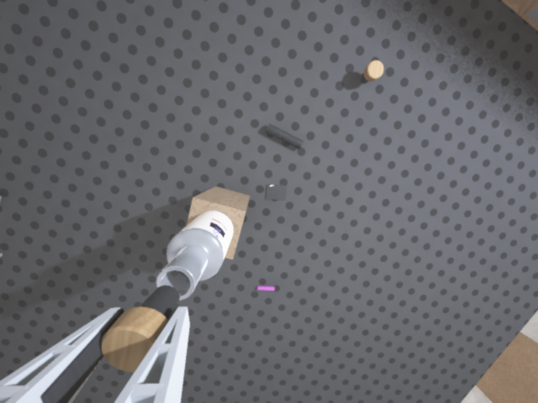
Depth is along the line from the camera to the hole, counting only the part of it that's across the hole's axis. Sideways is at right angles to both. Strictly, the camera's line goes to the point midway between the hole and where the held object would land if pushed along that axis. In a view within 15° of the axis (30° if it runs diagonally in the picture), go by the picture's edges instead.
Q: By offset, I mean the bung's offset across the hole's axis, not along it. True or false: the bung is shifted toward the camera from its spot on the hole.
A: False

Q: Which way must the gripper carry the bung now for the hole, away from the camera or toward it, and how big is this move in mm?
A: Toward the camera, 1 mm.

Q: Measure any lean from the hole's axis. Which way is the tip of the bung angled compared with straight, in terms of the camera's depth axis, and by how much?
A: Toward the camera, 6°
